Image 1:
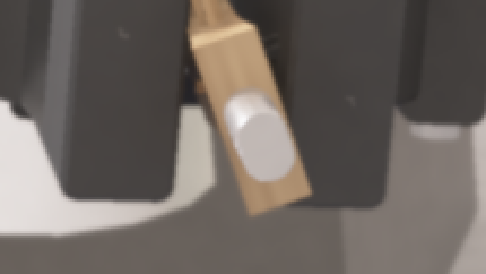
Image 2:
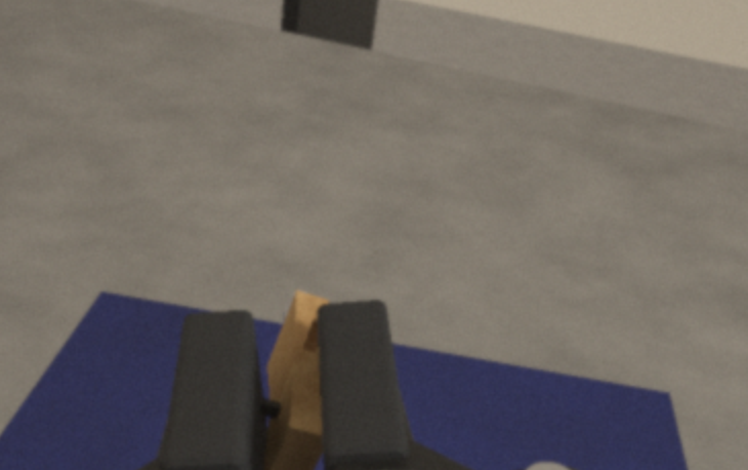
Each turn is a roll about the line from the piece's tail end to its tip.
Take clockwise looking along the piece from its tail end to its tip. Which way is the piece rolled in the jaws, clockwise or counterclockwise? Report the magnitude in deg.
23.1 degrees clockwise

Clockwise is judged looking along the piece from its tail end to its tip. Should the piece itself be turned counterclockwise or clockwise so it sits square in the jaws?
Counterclockwise

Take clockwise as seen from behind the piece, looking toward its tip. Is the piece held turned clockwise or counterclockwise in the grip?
Clockwise

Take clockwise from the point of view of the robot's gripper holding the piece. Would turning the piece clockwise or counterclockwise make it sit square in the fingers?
Counterclockwise
